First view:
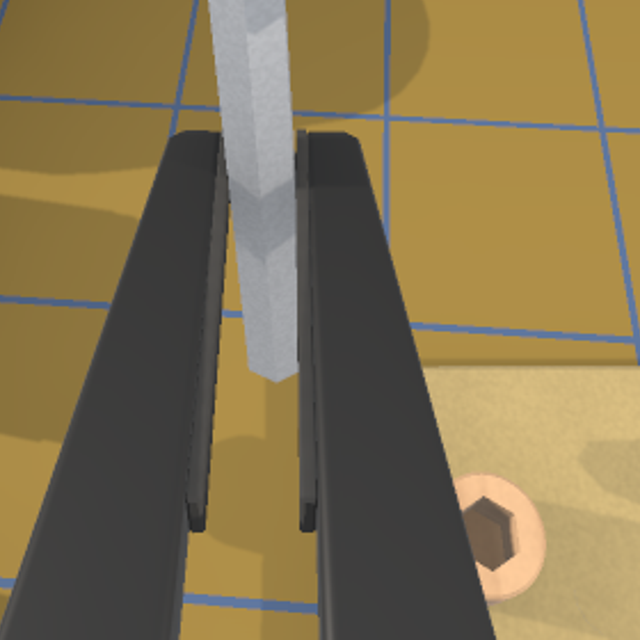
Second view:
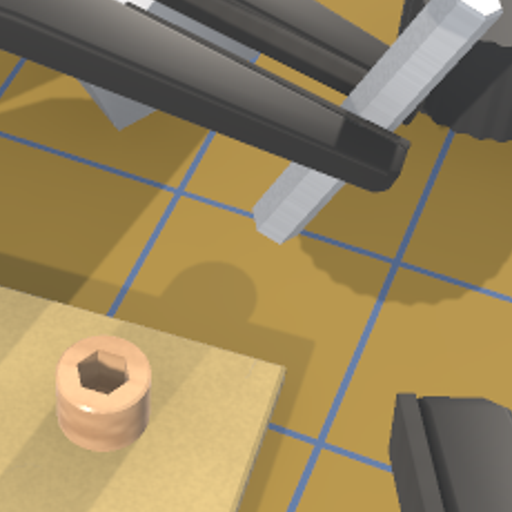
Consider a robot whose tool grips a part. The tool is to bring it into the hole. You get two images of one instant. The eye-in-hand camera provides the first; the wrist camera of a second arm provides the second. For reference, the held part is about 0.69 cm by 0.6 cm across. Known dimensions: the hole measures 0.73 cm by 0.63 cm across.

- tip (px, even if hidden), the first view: x=277, y=359
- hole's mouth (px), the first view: x=488, y=532
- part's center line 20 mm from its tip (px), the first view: x=265, y=214
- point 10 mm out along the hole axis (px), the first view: x=506, y=517
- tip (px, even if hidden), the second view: x=273, y=223
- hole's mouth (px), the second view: x=103, y=371
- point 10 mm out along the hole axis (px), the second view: x=102, y=324
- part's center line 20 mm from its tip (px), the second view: x=352, y=134
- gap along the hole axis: 10.7 mm
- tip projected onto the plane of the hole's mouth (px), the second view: x=266, y=275
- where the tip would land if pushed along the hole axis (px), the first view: x=280, y=388
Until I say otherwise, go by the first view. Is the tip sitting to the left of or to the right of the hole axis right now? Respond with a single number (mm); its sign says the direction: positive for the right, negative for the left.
-22.5
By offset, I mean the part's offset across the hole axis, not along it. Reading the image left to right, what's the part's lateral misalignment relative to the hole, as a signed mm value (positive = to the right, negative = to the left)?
-22.5 mm
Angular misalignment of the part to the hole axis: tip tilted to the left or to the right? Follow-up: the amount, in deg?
2 deg right
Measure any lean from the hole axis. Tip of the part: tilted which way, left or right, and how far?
2° to the right
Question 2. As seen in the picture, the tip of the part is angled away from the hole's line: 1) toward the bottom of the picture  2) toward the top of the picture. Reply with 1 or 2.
1
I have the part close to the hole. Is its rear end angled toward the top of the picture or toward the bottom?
Top
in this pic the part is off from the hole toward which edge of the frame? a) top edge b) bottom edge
a
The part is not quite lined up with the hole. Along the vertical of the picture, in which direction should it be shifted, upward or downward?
Downward
